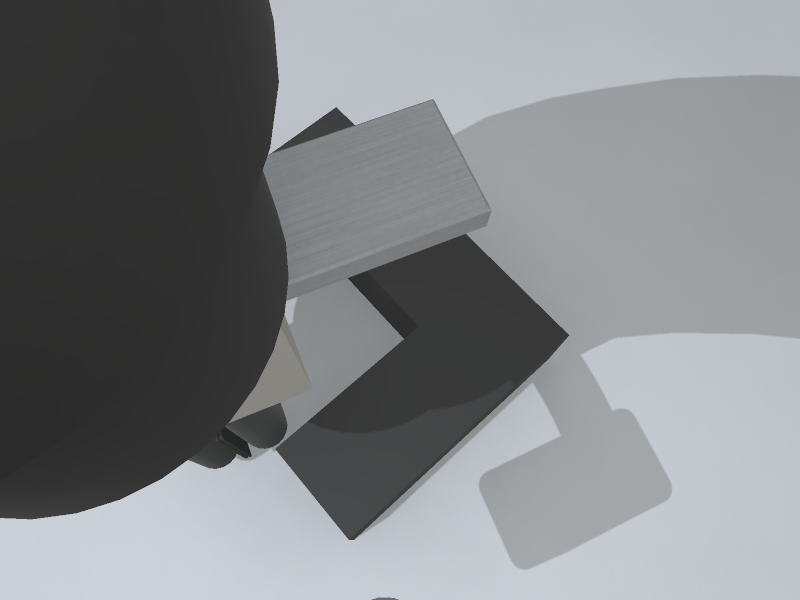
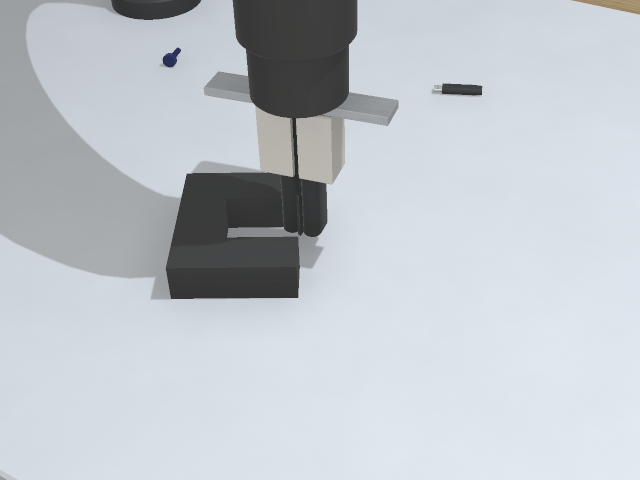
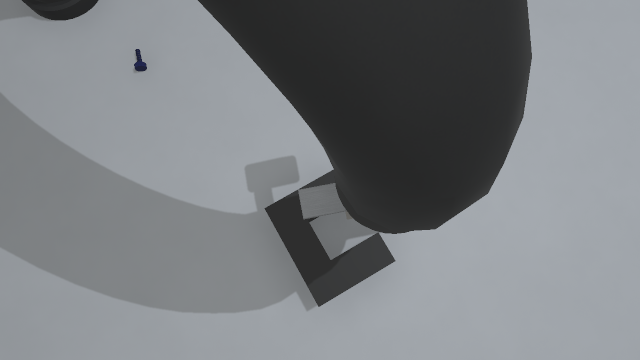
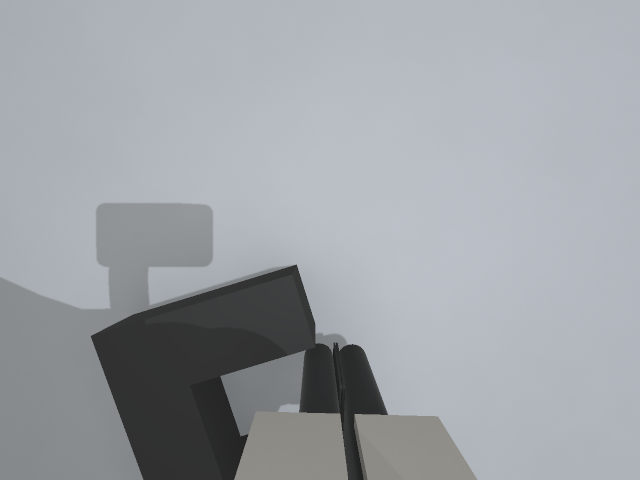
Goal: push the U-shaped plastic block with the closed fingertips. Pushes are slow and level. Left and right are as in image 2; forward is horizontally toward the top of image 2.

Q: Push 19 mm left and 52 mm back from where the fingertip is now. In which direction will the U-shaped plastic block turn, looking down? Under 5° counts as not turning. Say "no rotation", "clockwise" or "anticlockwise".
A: clockwise
